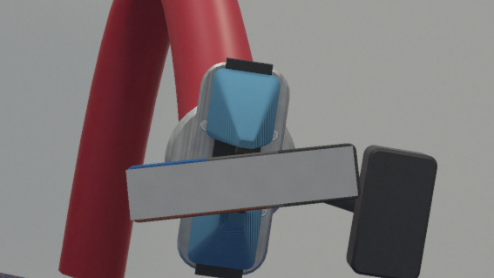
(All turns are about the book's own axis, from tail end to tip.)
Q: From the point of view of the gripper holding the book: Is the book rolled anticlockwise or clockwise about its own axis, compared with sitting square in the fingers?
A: clockwise
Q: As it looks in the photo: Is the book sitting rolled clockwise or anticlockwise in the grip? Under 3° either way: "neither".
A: anticlockwise
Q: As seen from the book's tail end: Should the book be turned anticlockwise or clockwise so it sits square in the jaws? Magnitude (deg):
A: 14° anticlockwise
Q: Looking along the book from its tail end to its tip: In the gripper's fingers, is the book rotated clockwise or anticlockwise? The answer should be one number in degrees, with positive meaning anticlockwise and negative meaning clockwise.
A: -14
